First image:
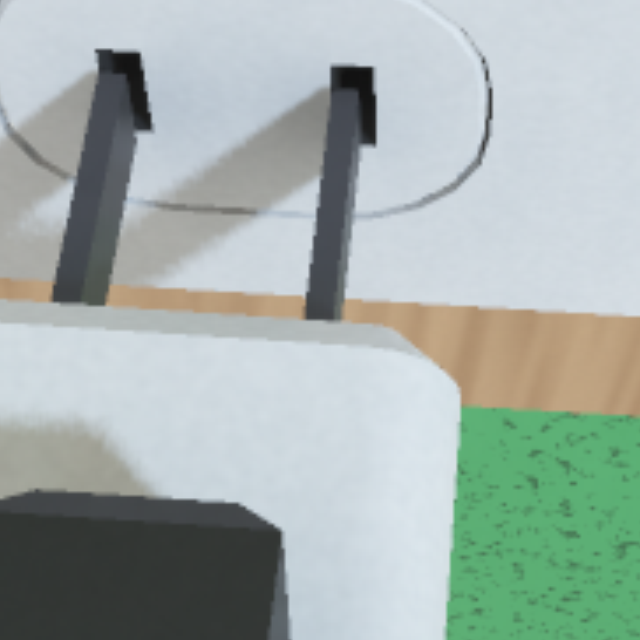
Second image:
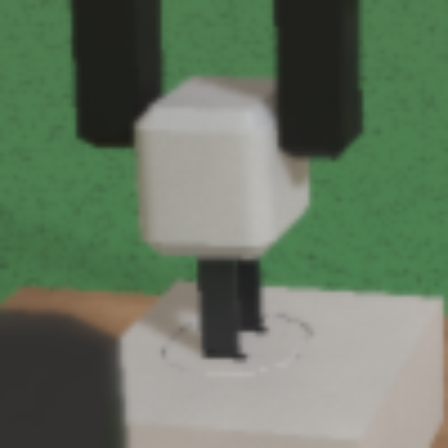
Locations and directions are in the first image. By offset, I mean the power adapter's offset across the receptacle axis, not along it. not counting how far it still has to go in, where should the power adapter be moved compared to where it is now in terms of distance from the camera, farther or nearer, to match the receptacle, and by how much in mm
nearer, 0.8 mm
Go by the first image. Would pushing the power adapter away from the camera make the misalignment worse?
Yes
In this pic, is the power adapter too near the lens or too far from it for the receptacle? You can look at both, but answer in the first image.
Too far
